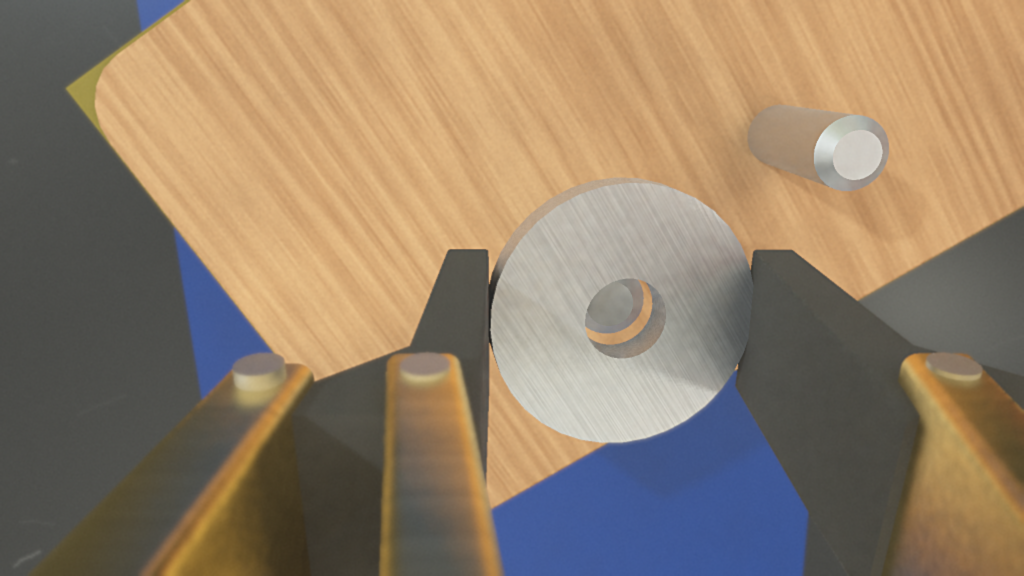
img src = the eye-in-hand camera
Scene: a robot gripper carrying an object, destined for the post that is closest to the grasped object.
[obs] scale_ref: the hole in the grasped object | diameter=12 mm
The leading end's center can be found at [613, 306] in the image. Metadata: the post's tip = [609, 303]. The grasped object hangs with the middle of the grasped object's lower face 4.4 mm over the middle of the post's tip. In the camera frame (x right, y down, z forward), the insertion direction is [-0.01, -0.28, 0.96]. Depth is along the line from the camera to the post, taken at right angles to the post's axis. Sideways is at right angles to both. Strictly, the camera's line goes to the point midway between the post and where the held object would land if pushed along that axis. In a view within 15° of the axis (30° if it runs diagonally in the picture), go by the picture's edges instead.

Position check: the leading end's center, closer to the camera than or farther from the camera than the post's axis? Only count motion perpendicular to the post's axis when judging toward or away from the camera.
Closer

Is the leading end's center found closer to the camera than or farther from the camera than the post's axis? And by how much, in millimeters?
0.8 mm closer

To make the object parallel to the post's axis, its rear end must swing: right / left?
Left

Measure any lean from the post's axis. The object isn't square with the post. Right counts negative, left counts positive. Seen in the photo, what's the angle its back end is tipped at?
-8°

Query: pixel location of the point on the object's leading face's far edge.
[660, 410]

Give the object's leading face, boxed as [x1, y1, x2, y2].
[486, 177, 735, 424]

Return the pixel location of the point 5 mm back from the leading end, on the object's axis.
[623, 317]

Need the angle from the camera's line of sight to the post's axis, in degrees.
19

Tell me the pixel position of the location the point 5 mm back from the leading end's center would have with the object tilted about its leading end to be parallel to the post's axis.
[618, 317]

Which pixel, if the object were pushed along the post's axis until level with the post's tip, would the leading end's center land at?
[609, 298]
